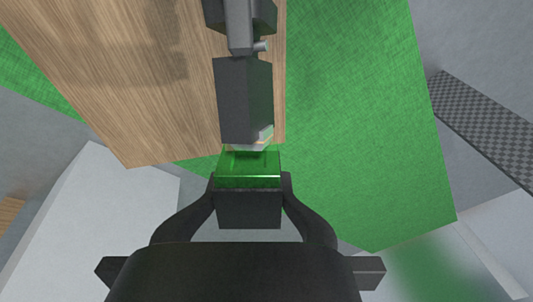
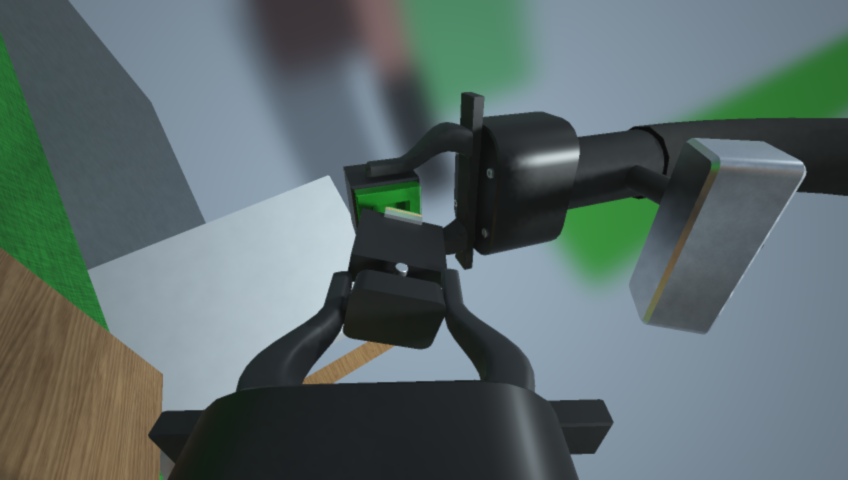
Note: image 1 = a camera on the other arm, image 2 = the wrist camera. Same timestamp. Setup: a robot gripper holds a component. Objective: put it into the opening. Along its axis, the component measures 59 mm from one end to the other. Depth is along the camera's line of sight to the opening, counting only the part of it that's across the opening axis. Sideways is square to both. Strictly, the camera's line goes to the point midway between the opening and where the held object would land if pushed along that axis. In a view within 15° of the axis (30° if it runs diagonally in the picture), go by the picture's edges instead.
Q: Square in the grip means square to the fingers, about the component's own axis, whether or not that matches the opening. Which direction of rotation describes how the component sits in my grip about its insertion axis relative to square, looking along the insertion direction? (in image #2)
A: Clockwise
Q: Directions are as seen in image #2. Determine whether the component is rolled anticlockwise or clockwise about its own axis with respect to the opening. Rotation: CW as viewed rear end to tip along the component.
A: Clockwise
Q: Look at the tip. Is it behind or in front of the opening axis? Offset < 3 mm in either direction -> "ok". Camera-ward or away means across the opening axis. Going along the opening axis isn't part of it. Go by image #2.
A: ok
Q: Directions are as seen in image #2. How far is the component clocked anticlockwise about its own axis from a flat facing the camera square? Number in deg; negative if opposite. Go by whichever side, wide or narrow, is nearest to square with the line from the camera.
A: -10
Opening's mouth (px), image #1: [248, 156]
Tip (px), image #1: [252, 146]
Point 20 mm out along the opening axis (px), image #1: [246, 120]
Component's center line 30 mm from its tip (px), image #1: [248, 80]
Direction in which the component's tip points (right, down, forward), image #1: [0.05, 0.95, 0.30]
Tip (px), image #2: [400, 222]
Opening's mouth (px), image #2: [392, 220]
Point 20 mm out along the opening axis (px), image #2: [403, 241]
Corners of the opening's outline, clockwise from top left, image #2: [372, 207], [408, 201], [409, 232], [376, 238]
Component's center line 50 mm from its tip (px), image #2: [394, 300]
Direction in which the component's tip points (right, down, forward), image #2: [-0.02, -0.57, 0.82]
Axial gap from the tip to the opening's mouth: 7.3 mm
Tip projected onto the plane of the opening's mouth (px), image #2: [396, 215]
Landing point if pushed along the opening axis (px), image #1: [253, 158]
